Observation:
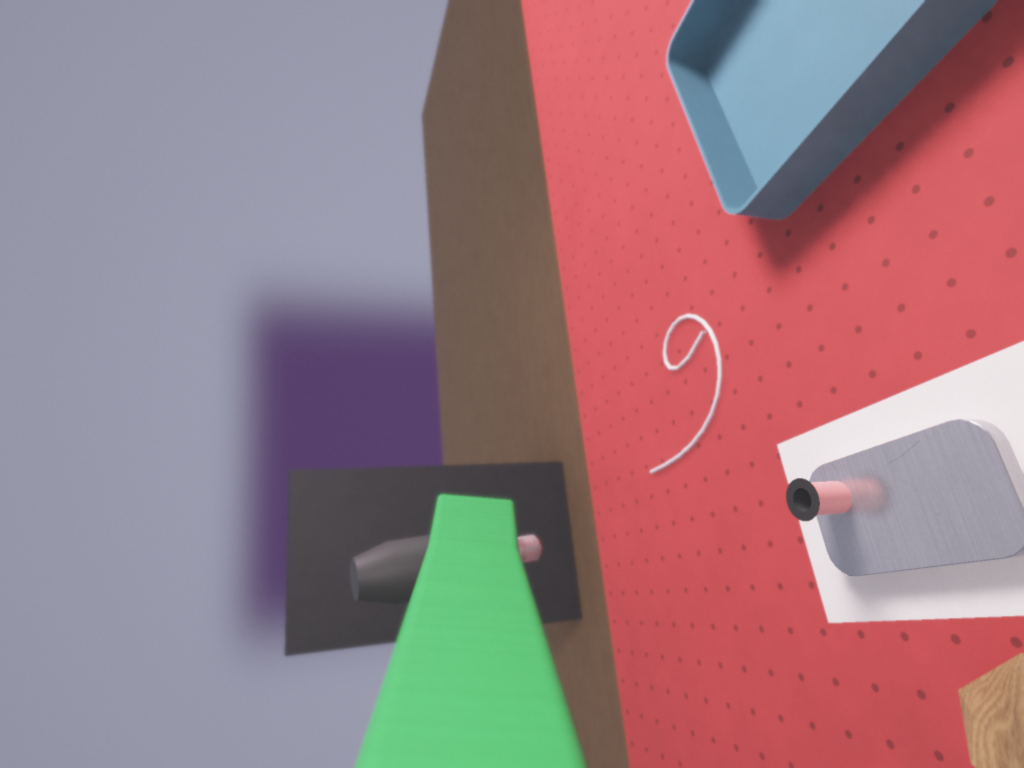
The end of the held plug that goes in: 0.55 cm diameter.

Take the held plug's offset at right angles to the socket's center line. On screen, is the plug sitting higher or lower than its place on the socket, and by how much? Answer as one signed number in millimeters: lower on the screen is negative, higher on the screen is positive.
-7 mm
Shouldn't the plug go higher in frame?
Yes
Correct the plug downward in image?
No
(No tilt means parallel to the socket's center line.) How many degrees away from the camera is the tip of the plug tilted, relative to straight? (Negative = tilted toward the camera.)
7°
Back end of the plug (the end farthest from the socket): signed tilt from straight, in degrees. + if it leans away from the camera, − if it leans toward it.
-7°
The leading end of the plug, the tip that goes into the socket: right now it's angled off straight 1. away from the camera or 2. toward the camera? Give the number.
1
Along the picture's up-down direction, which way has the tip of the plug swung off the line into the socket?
Upward
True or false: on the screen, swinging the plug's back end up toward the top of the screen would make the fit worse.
False
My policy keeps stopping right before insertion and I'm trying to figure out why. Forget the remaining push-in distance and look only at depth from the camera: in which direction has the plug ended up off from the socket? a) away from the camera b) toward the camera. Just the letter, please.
a
